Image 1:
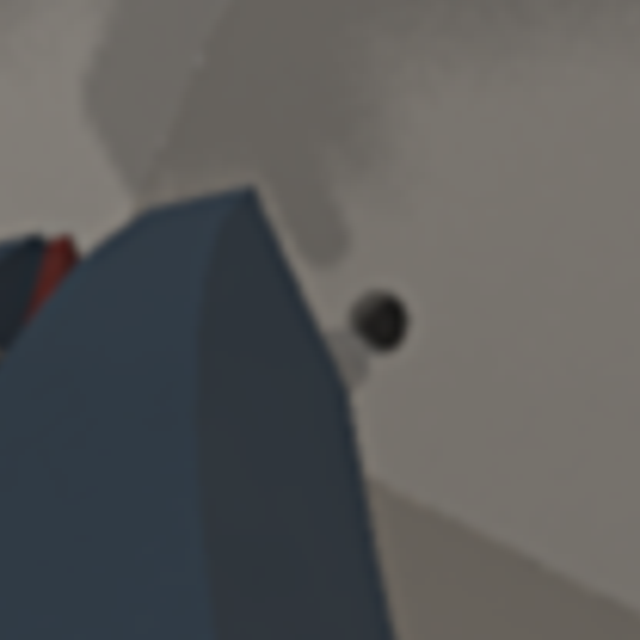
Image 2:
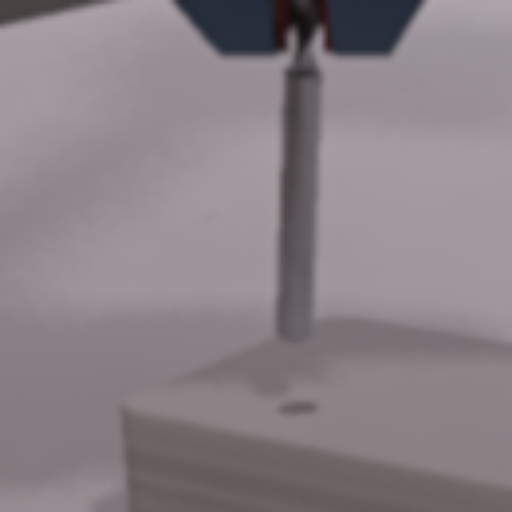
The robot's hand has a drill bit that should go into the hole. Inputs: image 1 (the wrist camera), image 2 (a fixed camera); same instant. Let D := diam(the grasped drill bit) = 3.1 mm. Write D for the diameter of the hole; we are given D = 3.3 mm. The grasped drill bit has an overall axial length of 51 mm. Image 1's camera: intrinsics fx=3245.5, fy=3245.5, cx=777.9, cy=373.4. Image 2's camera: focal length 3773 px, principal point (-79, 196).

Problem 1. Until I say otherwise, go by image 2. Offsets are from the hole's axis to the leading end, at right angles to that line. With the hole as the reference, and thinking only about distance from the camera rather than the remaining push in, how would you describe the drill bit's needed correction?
Further from the camera
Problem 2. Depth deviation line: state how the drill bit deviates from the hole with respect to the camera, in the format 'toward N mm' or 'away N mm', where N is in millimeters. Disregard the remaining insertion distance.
toward 2.3 mm
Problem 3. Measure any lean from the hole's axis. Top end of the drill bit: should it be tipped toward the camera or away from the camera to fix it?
away
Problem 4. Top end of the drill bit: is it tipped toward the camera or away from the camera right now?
toward
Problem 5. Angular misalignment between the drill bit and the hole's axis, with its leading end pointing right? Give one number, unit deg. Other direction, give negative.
-5
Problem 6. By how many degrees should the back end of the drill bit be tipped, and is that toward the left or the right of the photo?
5°, toward the left.
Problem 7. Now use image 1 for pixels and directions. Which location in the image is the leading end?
(340, 362)
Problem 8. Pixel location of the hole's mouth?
(377, 322)
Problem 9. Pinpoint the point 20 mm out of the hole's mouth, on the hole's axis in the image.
(215, 304)
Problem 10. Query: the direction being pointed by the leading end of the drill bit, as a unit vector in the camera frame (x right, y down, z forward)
[0.13, -0.02, 0.99]
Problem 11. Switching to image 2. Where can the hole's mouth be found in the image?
(296, 408)
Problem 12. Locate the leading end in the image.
(294, 336)
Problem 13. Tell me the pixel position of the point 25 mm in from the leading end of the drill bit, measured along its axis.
(303, 43)
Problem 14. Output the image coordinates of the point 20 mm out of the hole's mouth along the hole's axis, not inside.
(281, 174)
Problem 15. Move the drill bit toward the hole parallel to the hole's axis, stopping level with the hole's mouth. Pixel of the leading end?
(299, 416)
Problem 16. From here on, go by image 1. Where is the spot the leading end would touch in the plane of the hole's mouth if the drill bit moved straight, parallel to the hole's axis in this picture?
(391, 365)
